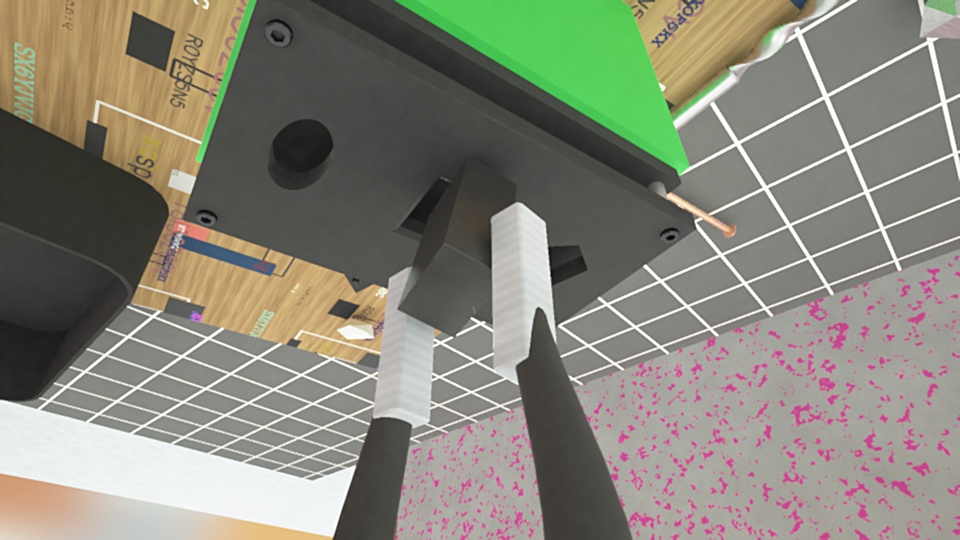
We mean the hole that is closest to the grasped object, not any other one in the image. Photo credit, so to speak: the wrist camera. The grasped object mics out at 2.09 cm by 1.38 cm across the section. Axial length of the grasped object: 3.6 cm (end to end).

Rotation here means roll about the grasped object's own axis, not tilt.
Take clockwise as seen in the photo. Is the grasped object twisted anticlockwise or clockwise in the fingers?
Anticlockwise
